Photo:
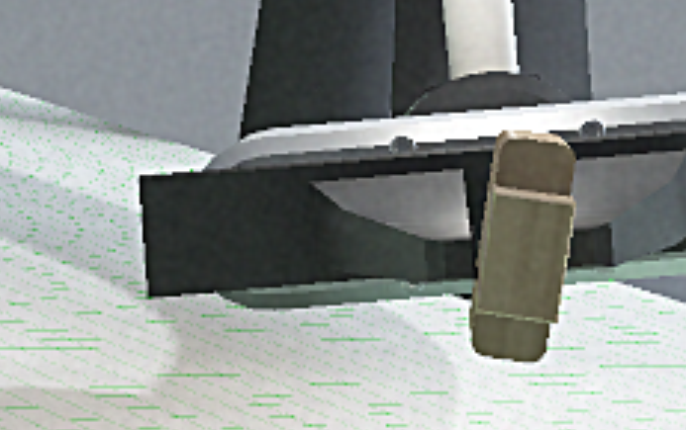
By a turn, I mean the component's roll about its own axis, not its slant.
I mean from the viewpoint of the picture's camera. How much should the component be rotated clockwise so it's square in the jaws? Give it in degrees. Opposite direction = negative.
-13
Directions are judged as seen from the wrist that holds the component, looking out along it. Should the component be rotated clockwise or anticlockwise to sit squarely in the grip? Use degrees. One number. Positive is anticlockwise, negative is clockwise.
-13
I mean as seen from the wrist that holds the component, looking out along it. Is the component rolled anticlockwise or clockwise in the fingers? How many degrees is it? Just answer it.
13° anticlockwise
